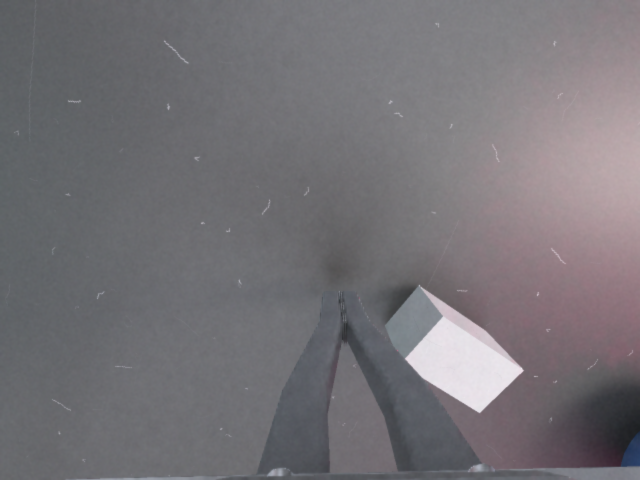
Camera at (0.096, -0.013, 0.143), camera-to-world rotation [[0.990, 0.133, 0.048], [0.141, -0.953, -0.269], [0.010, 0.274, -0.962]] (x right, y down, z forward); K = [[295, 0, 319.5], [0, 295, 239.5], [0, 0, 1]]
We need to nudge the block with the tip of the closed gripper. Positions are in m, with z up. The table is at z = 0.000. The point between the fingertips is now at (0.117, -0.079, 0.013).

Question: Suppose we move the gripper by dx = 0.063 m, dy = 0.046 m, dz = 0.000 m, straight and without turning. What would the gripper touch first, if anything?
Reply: Nothing
